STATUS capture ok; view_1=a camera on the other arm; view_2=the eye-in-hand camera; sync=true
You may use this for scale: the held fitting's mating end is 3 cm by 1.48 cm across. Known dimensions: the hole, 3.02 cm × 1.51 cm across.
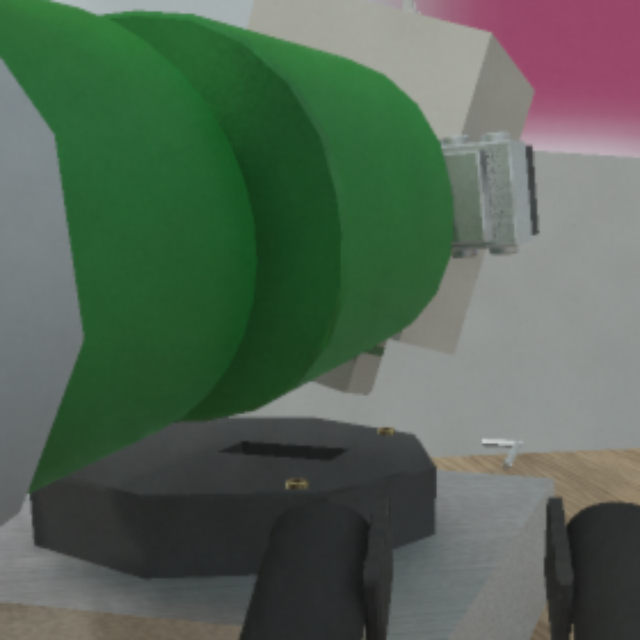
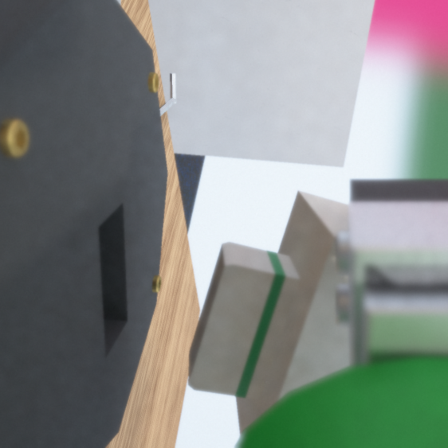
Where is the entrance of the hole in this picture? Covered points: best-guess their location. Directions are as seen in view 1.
x=284, y=450
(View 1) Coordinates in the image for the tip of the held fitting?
x=306, y=376
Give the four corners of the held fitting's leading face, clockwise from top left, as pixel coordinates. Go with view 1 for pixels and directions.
x=243, y=357, x=271, y=362, x=367, y=395, x=344, y=392
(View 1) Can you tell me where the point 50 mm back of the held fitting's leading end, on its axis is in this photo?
x=362, y=182
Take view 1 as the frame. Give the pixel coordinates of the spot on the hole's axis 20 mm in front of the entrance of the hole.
x=283, y=373
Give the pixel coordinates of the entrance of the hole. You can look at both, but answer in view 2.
x=114, y=279
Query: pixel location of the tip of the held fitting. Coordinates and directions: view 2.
x=205, y=312
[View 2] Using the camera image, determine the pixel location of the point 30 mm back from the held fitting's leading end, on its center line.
x=329, y=336
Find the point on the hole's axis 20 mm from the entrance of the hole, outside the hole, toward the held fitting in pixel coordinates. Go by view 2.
x=208, y=284
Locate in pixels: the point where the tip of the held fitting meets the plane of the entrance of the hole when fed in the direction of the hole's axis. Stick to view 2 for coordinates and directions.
x=114, y=306
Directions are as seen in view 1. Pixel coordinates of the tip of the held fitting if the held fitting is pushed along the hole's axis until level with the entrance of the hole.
x=307, y=452
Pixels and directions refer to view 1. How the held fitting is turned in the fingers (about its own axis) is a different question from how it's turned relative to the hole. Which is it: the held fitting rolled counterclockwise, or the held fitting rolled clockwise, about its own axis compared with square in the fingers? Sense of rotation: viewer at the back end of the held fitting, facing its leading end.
Clockwise
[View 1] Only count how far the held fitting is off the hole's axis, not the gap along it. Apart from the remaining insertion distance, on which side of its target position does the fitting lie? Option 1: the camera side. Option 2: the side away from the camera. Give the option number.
1
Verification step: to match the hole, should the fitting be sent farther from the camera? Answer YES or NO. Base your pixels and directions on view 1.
YES
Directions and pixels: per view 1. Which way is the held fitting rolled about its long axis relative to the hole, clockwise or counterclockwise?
Clockwise
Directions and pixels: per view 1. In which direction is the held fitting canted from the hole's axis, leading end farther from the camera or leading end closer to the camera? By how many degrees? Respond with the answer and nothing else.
Closer, 3°
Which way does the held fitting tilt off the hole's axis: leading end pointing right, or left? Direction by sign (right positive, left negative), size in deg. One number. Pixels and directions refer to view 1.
-17
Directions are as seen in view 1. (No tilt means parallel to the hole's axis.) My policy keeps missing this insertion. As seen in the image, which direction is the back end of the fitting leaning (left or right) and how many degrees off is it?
Right, 17 degrees
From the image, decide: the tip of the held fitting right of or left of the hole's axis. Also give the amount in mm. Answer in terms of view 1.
Right, 5.8 mm
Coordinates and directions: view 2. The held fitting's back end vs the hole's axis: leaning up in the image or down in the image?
Down
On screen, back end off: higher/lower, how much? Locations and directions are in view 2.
Lower, 8°
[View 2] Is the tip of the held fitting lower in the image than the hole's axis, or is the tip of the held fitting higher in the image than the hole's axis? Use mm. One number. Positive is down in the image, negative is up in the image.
6.0
